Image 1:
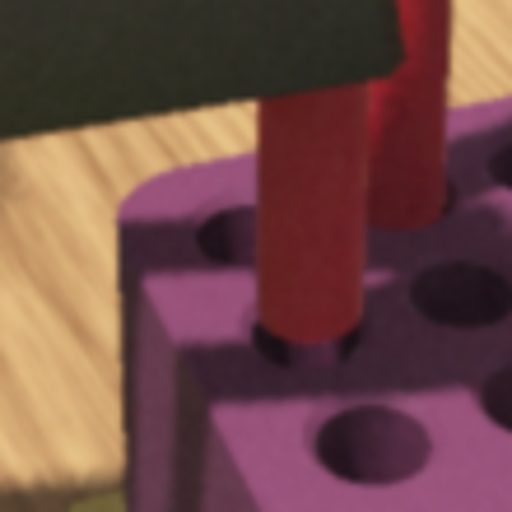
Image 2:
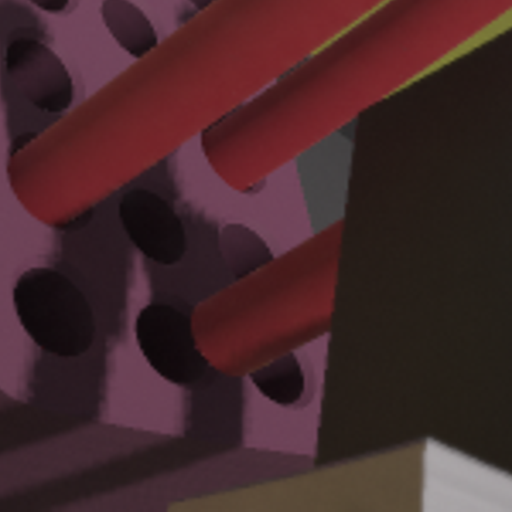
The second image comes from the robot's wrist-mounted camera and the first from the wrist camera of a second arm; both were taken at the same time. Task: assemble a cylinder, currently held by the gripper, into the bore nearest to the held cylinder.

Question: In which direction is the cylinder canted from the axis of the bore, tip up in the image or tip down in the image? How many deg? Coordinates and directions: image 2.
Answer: 0°
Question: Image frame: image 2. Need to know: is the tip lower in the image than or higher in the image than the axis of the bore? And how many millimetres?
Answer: lower, 2 mm
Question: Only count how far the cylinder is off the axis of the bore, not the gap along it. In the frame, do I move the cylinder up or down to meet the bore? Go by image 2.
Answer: up
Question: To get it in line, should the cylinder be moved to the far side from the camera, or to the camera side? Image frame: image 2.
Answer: To the camera side, 2 mm.
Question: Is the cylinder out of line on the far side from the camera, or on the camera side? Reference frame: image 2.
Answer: On the far side from the camera, 2 mm.
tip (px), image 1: [309, 317]
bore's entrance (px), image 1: [306, 325]
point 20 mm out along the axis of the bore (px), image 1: [309, 151]
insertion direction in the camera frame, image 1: [-0.04, 0.88, 0.48]
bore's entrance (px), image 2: [177, 340]
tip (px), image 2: [217, 341]
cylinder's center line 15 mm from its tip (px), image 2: [309, 290]
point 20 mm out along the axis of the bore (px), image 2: [299, 272]
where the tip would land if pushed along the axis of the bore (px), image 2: [198, 352]
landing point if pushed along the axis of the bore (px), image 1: [309, 346]
